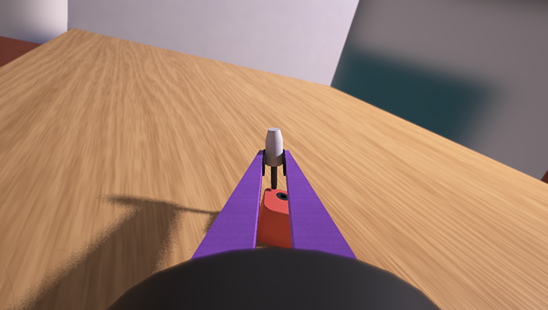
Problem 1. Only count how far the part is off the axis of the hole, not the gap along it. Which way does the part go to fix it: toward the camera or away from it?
Toward the camera, 4 mm.
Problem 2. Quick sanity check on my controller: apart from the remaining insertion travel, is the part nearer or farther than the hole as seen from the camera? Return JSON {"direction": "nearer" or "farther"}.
{"direction": "farther"}
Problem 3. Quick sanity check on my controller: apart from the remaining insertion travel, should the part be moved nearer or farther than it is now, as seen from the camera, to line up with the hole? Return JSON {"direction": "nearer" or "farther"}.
{"direction": "nearer"}
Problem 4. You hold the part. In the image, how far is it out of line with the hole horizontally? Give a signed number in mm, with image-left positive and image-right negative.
+7 mm
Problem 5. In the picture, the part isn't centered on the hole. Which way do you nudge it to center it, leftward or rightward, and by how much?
Rightward, 7 mm
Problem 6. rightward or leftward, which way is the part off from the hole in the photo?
leftward
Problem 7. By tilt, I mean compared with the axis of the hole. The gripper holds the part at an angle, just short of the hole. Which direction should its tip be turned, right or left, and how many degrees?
Left, 15 degrees
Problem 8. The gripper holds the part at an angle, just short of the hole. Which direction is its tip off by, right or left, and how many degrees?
Right, 15 degrees
